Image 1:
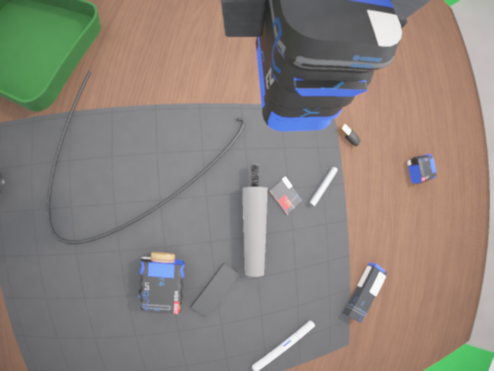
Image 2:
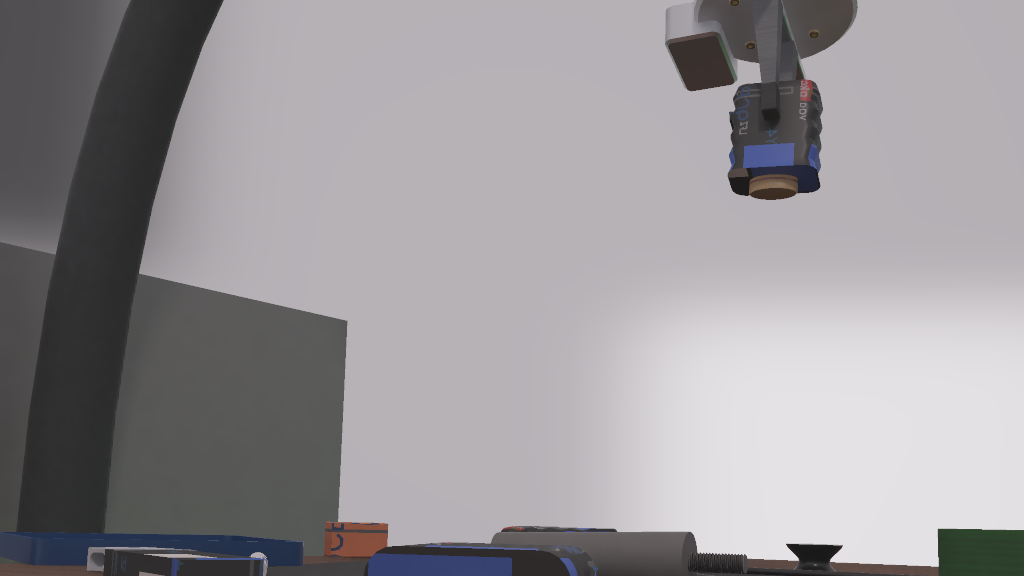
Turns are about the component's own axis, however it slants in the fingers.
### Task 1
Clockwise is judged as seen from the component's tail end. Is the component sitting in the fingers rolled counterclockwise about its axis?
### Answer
yes
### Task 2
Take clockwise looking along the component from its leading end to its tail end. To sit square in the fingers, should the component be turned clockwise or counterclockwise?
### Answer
counterclockwise
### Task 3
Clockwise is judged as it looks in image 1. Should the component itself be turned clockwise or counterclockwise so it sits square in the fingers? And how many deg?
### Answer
clockwise, 4°
